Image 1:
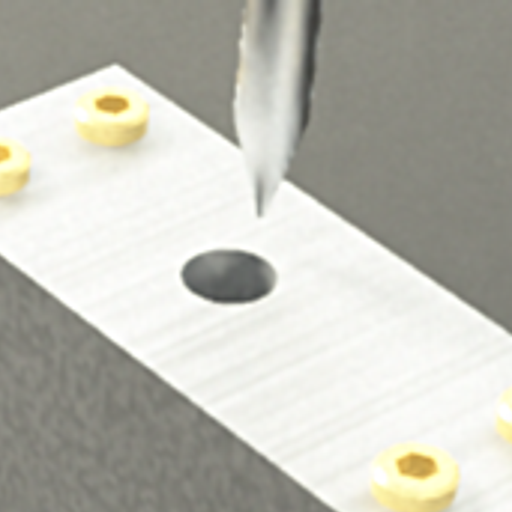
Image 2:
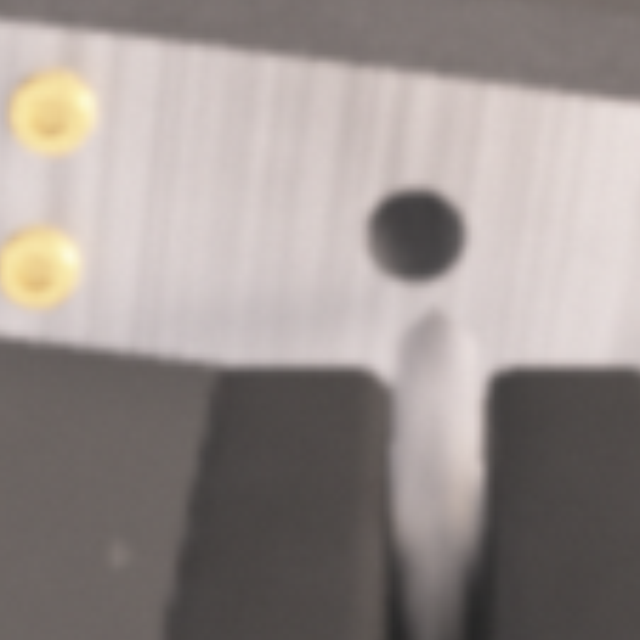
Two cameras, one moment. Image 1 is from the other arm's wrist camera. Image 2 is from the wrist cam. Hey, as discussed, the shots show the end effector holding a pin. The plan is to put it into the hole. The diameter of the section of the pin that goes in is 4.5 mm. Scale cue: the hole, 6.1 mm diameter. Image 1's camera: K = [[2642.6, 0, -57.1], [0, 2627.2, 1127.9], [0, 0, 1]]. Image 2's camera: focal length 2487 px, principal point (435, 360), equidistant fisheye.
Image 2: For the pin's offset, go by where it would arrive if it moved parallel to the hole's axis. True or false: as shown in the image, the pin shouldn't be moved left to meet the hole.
False

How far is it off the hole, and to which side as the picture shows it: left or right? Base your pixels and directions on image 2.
1 mm to the right

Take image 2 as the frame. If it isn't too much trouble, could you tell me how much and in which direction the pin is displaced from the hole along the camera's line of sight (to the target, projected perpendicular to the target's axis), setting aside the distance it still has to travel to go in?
4 mm away from the camera

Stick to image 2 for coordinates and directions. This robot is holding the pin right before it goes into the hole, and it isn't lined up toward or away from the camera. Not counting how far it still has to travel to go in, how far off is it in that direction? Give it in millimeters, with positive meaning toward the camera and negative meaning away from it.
-4 mm
